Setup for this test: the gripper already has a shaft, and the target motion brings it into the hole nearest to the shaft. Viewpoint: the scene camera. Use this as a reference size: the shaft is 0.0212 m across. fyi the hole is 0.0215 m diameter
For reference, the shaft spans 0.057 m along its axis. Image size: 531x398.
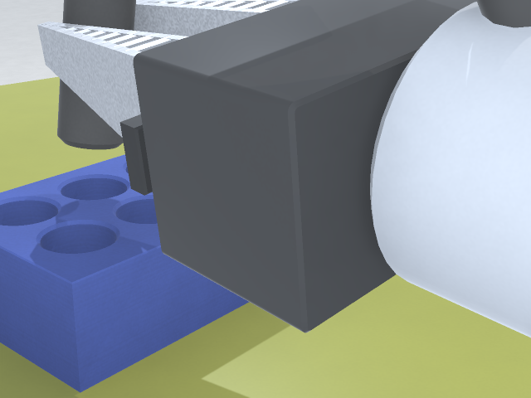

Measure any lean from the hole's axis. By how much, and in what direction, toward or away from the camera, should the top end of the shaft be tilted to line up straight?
5.1° toward the camera
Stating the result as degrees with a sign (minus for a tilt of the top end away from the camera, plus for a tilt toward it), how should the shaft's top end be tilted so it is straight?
+5.1°
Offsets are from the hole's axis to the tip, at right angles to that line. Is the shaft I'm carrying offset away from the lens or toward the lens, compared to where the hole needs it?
It's offset toward the lens.
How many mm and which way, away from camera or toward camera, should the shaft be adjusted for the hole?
7 mm away from the camera.
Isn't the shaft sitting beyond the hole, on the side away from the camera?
No
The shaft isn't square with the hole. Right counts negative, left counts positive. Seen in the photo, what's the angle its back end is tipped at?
-6.8°
